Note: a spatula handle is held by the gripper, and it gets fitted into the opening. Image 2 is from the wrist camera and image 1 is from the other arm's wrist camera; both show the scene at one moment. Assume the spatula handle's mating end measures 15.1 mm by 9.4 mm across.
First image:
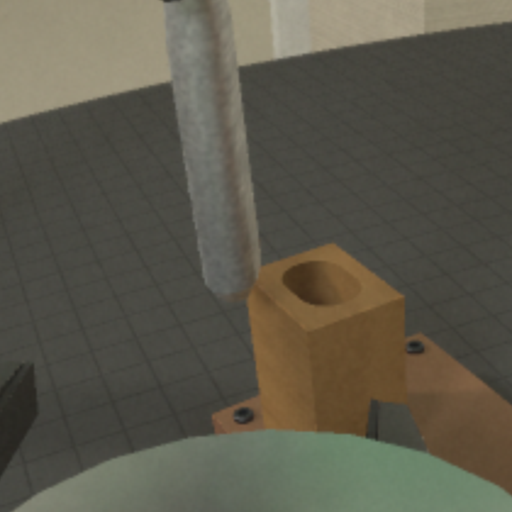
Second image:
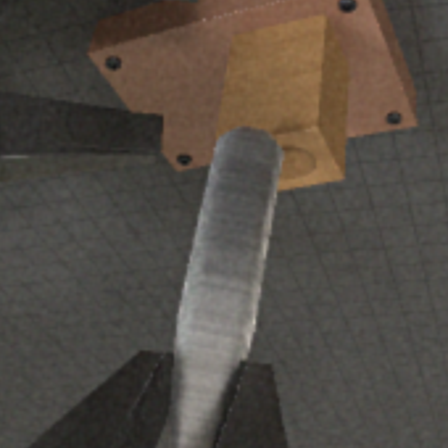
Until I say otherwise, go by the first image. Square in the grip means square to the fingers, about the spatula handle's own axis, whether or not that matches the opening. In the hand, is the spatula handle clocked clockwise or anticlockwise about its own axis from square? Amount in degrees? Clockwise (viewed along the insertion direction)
13.1 deg clockwise
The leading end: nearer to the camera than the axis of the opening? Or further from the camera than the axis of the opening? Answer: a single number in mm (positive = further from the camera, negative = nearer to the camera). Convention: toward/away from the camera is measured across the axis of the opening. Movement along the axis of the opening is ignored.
-6.6
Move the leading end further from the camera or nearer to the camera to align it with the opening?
further
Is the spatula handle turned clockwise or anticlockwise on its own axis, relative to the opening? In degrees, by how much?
33.0 deg clockwise
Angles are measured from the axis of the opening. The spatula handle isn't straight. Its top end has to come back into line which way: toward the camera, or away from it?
away
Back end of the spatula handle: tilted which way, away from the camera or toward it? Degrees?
Toward the camera, 3.7°
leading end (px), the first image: [236, 287]
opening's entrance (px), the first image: [321, 282]
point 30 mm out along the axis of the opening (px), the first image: [309, 134]
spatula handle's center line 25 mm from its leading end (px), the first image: [217, 164]
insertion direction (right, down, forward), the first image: [0.03, 0.79, 0.62]
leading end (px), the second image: [252, 135]
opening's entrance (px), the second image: [280, 164]
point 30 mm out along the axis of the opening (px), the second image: [270, 270]
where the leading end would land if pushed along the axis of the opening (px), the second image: [254, 120]
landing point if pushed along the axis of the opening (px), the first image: [239, 310]
